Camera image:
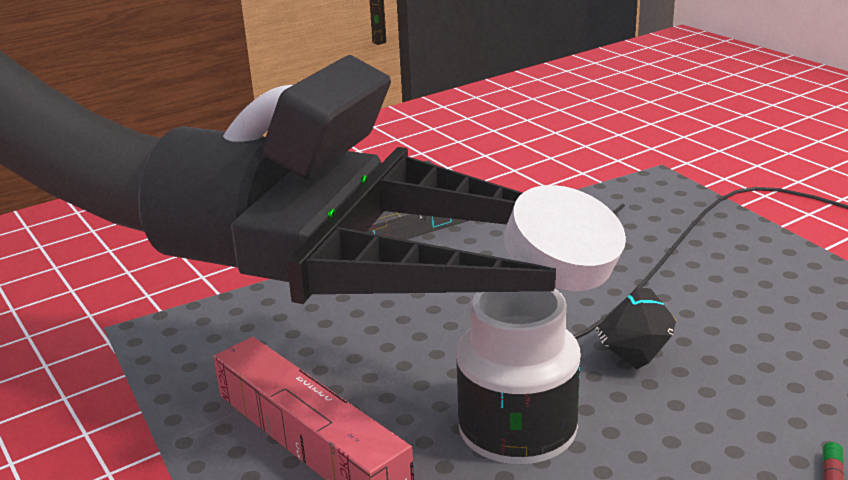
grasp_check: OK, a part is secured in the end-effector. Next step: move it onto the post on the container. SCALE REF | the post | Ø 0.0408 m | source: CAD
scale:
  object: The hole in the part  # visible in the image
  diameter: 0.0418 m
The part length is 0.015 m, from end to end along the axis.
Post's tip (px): (518, 302)
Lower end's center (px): (558, 249)
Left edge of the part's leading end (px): (503, 236)
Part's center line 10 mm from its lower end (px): (566, 232)
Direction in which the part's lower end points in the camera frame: [-0.22, 0.72, 0.66]
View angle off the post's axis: 58 degrees
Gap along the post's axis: 28.3 mm
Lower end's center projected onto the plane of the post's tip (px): (556, 308)
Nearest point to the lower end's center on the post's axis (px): (518, 244)
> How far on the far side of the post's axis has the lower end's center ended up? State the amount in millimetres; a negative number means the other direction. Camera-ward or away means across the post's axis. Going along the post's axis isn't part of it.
-4.1
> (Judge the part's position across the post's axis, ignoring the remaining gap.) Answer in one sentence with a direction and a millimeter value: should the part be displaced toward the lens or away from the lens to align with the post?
It should be displaced 4.1 mm away from the lens.
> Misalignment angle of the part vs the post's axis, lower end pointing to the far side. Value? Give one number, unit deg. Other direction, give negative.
13
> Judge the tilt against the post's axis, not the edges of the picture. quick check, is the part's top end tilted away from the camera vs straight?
no
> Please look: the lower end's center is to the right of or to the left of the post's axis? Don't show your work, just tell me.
Right
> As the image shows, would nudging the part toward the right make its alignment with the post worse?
Yes
